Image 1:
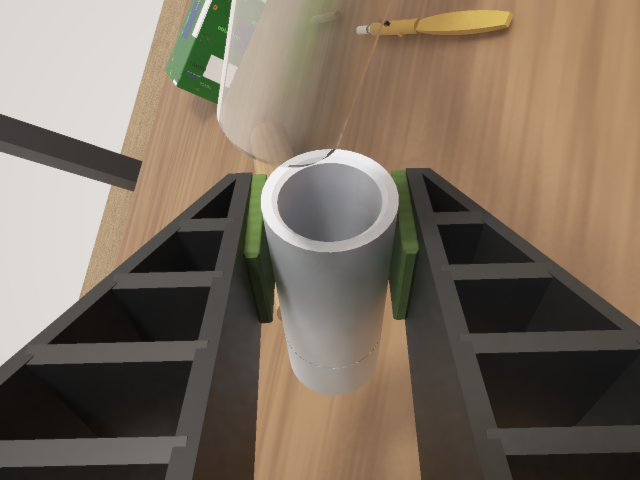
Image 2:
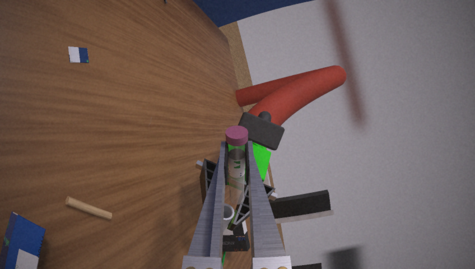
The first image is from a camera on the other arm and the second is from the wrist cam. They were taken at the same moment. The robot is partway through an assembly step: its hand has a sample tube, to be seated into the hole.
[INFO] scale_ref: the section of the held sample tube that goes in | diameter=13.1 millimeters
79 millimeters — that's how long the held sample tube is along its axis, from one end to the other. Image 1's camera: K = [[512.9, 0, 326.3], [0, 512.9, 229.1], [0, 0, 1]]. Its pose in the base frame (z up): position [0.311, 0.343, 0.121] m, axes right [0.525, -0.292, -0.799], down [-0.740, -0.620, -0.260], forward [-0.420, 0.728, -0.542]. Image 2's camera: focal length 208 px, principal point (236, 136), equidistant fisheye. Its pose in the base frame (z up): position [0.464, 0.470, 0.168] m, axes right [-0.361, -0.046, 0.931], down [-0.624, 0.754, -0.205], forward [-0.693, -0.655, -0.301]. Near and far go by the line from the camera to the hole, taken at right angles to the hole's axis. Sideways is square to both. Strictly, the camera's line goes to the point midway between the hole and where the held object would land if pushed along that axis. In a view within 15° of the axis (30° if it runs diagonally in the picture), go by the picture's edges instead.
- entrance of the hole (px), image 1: (329, 196)
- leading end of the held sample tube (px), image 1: (278, 128)
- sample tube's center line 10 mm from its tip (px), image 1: (300, 43)
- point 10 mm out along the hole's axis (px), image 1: (328, 142)
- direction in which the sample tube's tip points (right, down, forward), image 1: [-0.27, 0.64, 0.72]
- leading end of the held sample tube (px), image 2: (236, 199)
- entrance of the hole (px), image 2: (225, 211)
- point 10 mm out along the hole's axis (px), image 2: (227, 206)
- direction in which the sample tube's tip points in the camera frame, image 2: [0.00, 0.80, 0.60]
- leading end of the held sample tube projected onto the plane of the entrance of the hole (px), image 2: (231, 208)
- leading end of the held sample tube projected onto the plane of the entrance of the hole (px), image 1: (291, 232)

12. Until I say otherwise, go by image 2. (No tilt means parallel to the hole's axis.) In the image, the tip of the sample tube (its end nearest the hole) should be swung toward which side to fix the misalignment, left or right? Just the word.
left

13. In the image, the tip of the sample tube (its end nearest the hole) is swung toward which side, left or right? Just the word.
right

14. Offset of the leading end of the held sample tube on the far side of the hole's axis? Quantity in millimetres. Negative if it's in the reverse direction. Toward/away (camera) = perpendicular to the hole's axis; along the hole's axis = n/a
6.8

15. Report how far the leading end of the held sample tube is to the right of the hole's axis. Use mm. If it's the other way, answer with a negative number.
4.4

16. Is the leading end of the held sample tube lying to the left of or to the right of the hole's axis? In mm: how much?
right, 4.4 mm

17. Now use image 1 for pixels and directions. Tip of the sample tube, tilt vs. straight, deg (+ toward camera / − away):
2°

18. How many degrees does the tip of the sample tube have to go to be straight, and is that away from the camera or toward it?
2°, away from the camera
